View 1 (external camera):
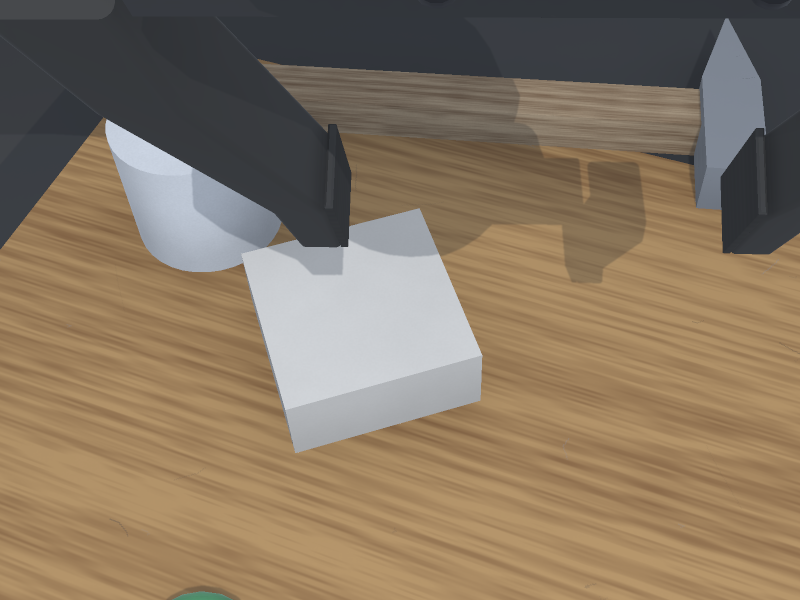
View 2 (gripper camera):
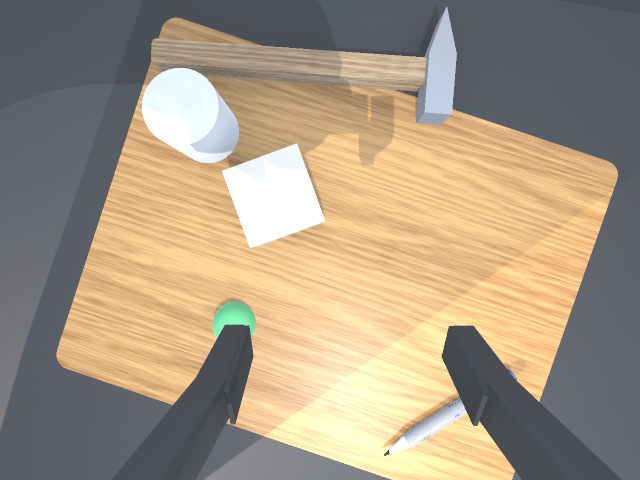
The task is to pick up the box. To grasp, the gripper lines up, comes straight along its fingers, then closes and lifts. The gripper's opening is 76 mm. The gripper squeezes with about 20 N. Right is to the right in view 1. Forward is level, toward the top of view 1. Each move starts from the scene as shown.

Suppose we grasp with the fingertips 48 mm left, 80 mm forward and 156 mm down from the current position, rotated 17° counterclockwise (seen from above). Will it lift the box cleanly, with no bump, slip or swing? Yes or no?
Yes

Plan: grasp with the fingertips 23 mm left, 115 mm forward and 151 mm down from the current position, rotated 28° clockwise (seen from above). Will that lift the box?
No.

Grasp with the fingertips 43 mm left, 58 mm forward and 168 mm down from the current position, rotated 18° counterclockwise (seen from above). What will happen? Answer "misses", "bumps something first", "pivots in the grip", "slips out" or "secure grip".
bumps something first
